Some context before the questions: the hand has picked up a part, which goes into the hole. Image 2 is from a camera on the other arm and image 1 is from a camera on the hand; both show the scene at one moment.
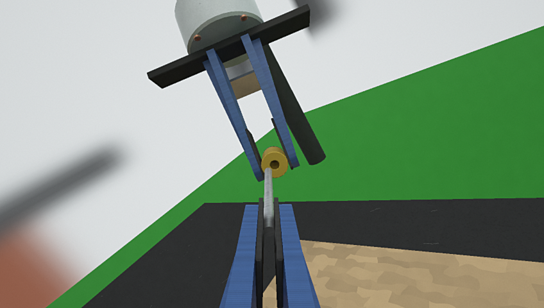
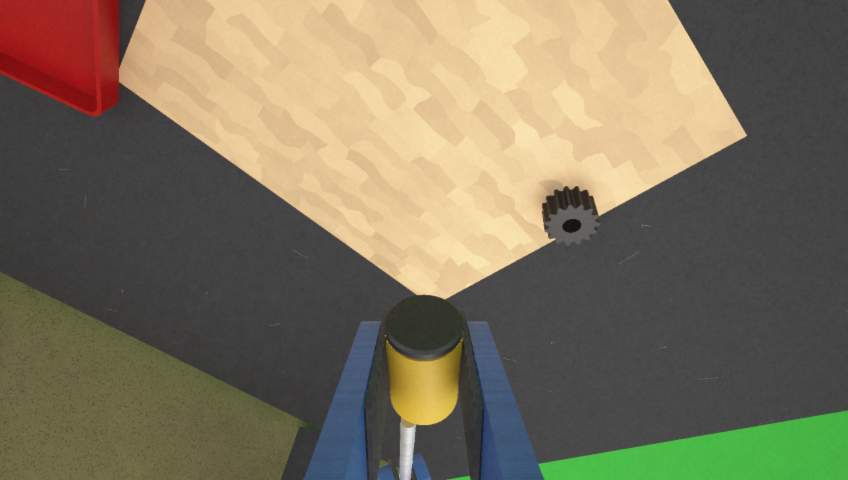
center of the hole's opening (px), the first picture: [274, 165]
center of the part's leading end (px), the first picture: [268, 171]
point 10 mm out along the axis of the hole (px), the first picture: [275, 168]
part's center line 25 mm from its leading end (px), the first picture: [268, 189]
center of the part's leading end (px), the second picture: [408, 420]
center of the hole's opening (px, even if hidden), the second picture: [423, 393]
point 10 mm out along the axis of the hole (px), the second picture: [423, 414]
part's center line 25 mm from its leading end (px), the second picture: [406, 451]
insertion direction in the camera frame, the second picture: [0.00, -0.80, -0.60]
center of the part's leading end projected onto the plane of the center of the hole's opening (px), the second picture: [407, 395]
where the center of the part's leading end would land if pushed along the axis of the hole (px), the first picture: [268, 166]
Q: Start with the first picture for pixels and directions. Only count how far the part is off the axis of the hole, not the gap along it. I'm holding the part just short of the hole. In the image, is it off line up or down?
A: down
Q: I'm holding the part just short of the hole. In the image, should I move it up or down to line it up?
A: up
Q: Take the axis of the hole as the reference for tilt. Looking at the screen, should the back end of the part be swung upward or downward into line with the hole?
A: upward
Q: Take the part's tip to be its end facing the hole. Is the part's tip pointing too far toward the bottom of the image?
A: No
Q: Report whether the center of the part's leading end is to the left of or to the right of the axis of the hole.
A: left
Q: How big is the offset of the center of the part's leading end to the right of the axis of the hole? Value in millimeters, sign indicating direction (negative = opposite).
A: -4.1
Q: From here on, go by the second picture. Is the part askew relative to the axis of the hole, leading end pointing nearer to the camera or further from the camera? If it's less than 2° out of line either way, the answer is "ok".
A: nearer
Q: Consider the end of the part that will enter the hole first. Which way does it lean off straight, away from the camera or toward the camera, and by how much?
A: Toward the camera, 8°
